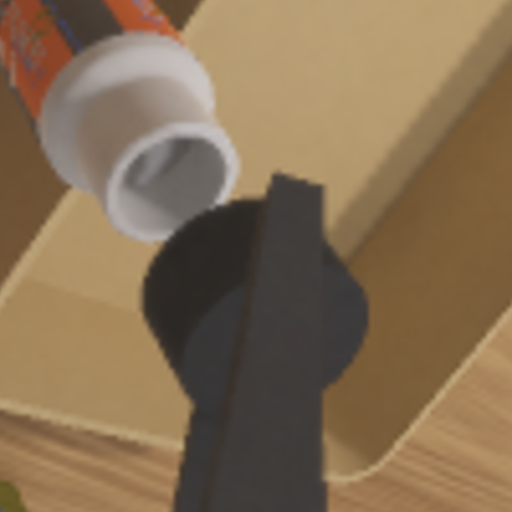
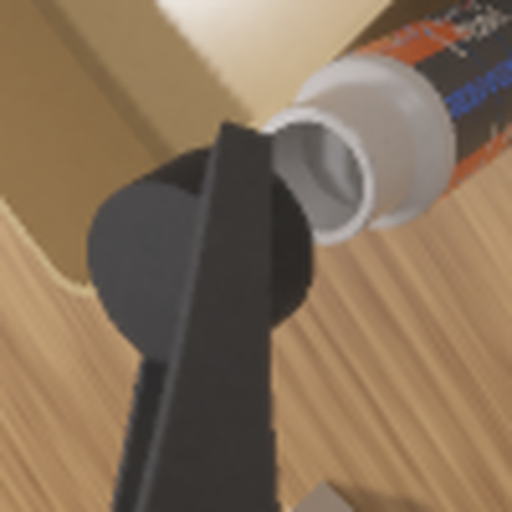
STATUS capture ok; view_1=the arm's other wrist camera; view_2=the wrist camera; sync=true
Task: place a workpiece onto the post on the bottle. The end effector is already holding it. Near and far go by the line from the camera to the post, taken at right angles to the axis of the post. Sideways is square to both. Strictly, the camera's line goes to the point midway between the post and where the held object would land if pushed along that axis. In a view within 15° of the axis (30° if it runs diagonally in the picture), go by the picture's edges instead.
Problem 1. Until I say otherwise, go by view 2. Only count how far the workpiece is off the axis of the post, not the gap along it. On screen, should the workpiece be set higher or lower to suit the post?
higher
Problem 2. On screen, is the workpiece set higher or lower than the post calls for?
lower
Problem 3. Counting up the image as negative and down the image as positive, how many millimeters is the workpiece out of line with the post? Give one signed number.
+1 mm
